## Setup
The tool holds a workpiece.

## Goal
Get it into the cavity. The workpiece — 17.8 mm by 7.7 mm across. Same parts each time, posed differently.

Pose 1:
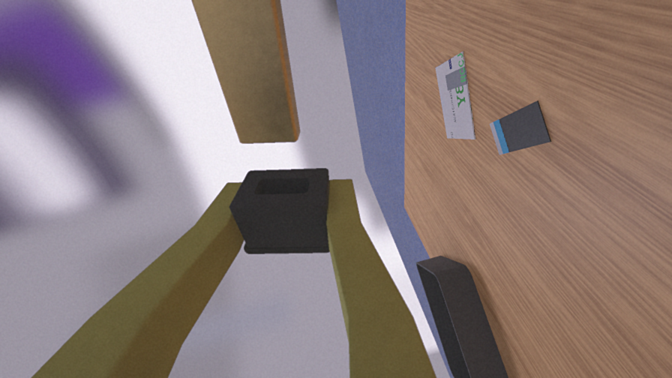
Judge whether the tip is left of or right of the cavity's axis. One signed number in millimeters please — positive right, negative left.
0

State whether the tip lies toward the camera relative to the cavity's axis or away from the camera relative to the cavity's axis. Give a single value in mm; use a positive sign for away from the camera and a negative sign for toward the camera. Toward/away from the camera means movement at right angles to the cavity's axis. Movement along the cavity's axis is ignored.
0

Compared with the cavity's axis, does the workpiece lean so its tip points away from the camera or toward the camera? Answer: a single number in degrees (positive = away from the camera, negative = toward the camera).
0
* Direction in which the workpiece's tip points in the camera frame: [0.05, 0.77, 0.63]

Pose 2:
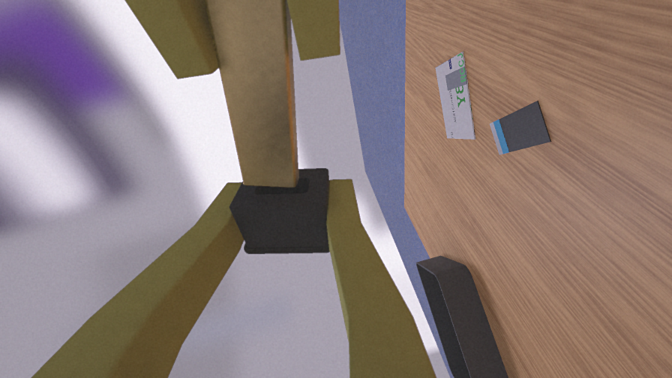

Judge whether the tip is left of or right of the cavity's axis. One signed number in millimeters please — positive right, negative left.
-3

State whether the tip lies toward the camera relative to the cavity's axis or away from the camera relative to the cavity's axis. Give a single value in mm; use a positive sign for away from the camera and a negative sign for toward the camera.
-1

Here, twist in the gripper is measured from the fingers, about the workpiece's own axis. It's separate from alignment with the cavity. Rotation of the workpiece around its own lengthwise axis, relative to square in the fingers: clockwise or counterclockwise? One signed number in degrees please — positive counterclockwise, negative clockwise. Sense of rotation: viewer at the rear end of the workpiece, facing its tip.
+1

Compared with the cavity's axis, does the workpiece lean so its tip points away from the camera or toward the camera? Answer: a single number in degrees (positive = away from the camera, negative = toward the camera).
-3
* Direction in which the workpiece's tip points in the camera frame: [-0.05, 0.83, 0.56]

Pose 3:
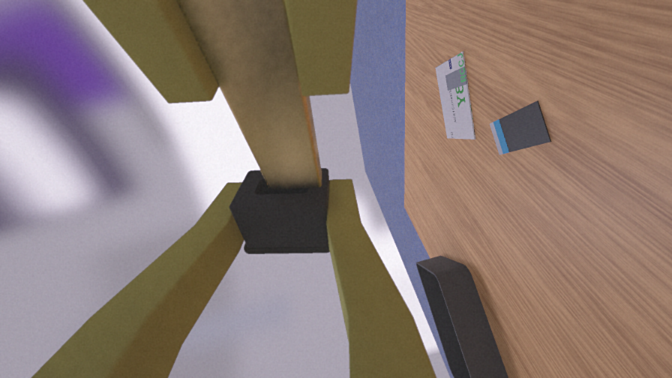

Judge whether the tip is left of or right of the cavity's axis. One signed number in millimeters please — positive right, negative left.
+5

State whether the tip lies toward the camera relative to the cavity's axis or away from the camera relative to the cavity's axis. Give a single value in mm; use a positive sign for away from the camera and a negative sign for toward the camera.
-3

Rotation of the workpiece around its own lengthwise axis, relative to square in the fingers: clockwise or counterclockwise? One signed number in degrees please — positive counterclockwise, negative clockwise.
0

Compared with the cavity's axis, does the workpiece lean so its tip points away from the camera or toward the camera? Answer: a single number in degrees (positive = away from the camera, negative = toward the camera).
+15
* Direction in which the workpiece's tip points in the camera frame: [0.05, 0.57, 0.82]

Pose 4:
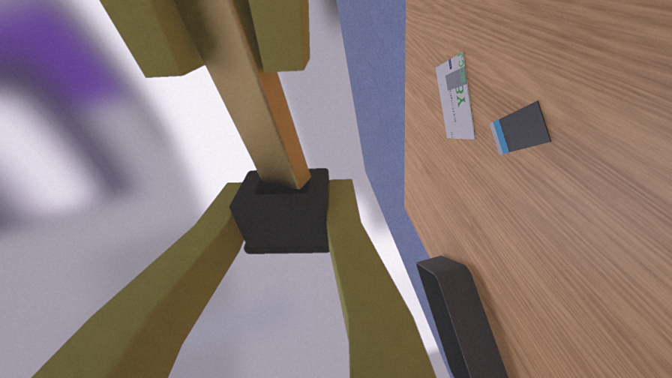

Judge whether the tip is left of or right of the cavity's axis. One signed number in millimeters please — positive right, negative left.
+2

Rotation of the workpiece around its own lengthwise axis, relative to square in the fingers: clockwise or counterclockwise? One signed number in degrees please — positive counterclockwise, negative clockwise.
-27
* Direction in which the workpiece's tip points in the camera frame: [0.19, 0.76, 0.63]

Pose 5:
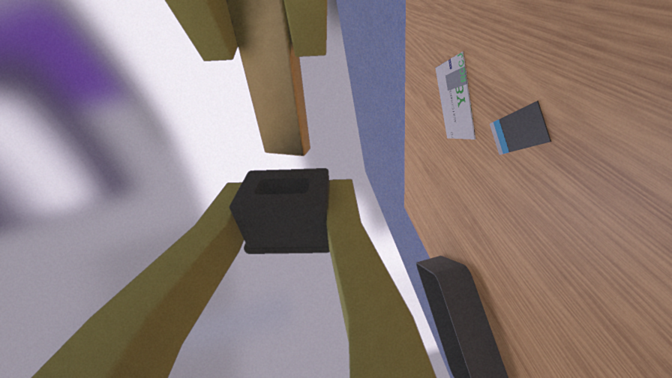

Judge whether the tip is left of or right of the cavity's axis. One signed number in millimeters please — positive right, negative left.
+5

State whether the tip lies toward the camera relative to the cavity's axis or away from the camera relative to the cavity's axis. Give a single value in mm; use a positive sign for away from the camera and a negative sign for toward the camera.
+16

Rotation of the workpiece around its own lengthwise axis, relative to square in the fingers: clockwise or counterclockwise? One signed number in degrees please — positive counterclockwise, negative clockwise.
-14

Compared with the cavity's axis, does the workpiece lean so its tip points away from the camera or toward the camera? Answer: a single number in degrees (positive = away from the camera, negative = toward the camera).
-3
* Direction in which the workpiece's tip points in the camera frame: [0.05, 0.81, 0.59]

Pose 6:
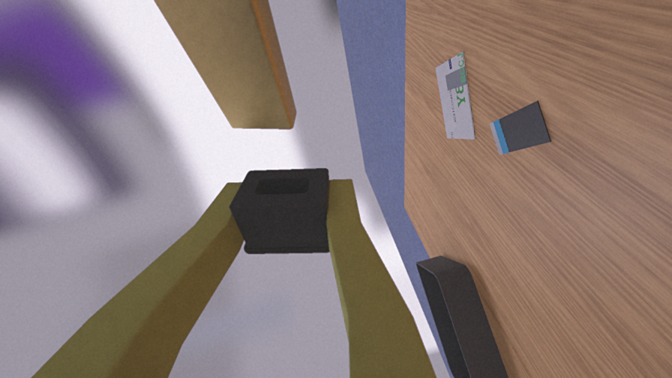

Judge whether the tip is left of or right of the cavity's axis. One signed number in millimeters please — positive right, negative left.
-1

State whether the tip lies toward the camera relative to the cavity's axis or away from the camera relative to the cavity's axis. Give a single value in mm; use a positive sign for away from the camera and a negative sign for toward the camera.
-2

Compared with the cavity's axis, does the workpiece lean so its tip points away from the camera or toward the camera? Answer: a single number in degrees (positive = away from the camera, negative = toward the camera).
+21
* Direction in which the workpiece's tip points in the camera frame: [0.05, 0.48, 0.87]

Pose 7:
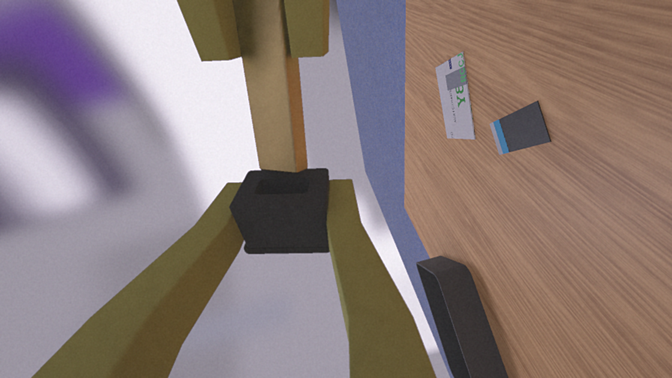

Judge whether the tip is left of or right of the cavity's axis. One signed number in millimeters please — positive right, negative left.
+2

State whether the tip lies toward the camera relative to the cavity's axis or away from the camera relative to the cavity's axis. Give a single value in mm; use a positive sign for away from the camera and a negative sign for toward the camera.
+6

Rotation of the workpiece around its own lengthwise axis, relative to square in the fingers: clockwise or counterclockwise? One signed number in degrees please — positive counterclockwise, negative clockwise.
-21

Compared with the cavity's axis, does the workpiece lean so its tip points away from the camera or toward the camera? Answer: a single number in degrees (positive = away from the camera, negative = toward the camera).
-18
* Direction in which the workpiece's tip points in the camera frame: [0.04, 0.94, 0.34]
